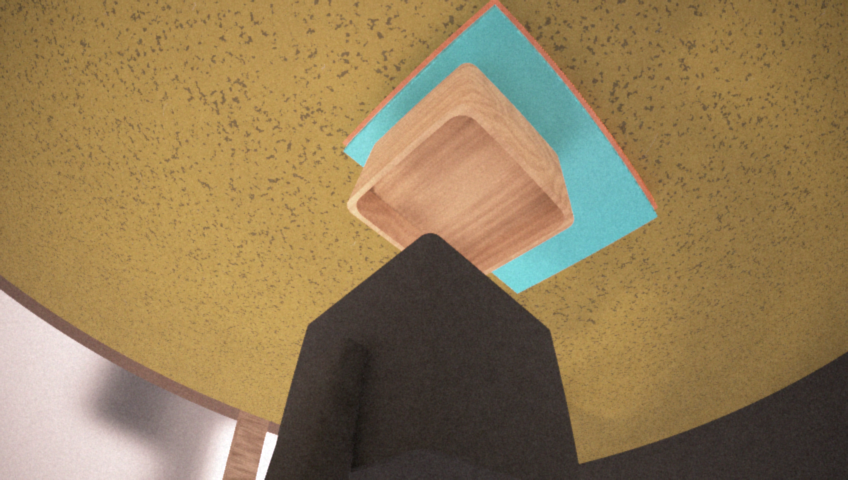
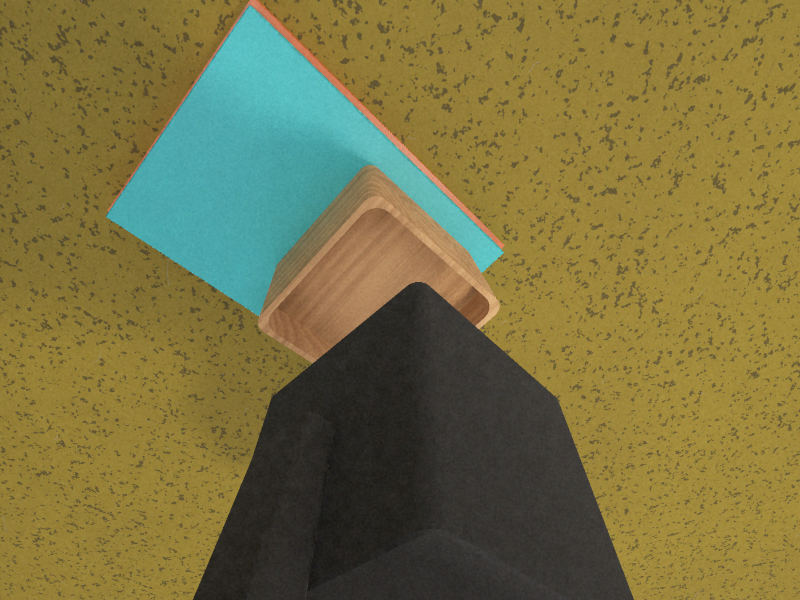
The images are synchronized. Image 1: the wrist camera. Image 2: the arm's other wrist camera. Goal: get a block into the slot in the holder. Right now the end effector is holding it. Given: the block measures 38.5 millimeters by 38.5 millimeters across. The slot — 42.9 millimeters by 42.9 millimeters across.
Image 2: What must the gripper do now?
Tilt the block's rear end 7° right and 5° towards the camera, pivoting on its leading end. Move the block 4 mm left and 3 mm away from the camera. Then push it straight in.
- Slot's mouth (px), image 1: [459, 213]
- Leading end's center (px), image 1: [428, 332]
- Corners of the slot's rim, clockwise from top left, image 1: [350, 206], [463, 107], [570, 220], [456, 286]
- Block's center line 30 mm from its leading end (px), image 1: [425, 468]
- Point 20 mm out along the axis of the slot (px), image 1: [454, 267]
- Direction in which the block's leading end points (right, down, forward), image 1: [0.03, -0.61, 0.79]
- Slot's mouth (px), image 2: [381, 315]
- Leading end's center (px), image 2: [414, 401]
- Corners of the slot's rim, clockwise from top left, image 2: [375, 199], [496, 307], [385, 404], [261, 324]
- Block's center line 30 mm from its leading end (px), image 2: [419, 580]
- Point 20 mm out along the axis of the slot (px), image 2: [387, 362]
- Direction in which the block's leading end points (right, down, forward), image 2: [0.00, -0.57, 0.82]
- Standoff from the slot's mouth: 36 mm
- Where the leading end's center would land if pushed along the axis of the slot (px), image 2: [396, 303]
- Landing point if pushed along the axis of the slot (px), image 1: [444, 221]

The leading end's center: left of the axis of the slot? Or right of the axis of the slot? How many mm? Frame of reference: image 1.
Left, 4 mm
